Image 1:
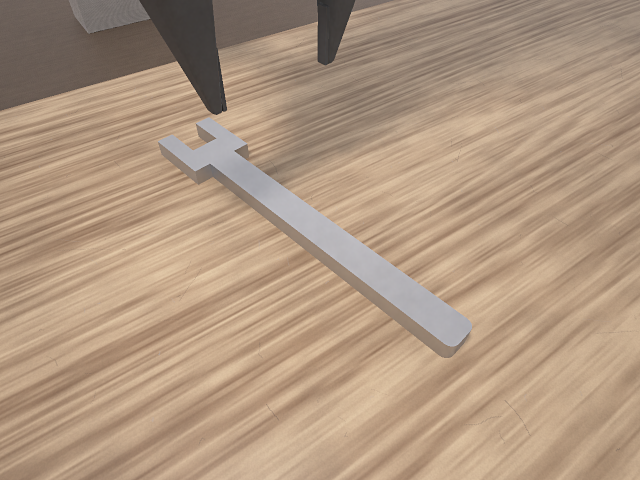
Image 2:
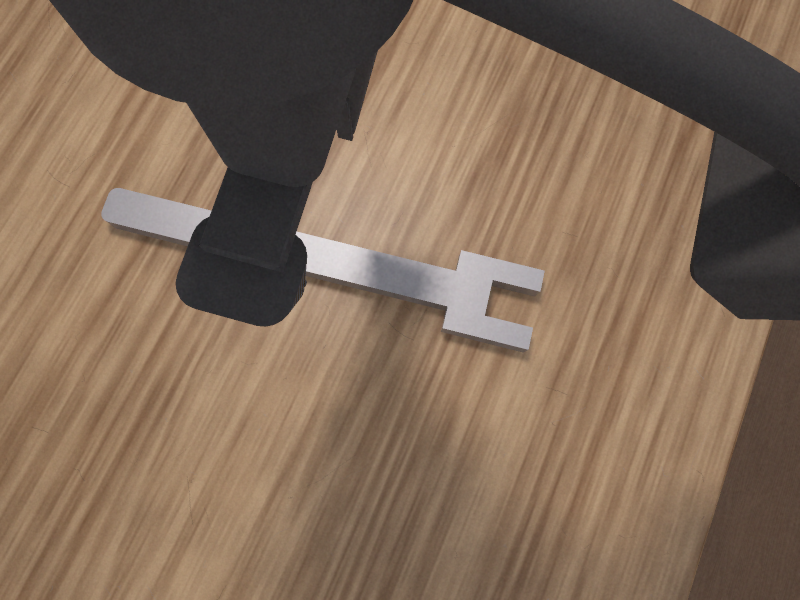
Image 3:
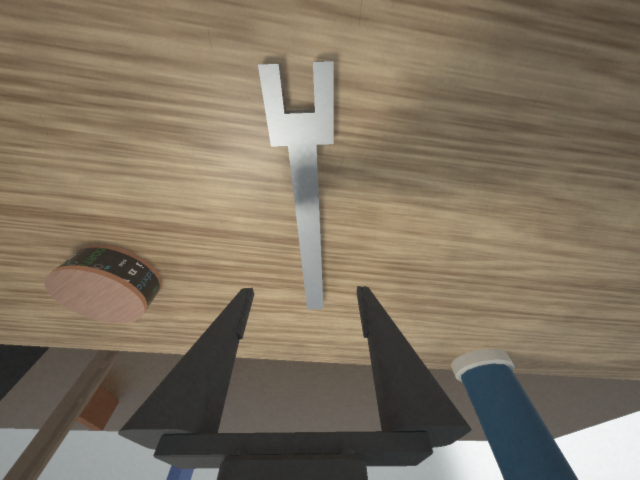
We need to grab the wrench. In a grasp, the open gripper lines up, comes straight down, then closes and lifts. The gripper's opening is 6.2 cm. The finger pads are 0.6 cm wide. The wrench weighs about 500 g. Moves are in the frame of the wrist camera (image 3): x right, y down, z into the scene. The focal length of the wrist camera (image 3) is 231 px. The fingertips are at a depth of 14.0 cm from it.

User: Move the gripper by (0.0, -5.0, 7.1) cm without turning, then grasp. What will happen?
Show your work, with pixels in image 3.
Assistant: Open fingertips: (275, 218) and (343, 217)
Their height above the table: 0.3 cm
Way in: clear.
The fingers overlap it by 0.9 cm from their tips.
Width at the pads: 1.9 cm
Once gripped, the pads press on it head-on.
Weight: about 500 g
Center of mass: (308, 216), 0.3 cm horizontally from the middle of where it's gripped
The pads can hold that.
Answer: It's held firmly, and lifts cleanly.
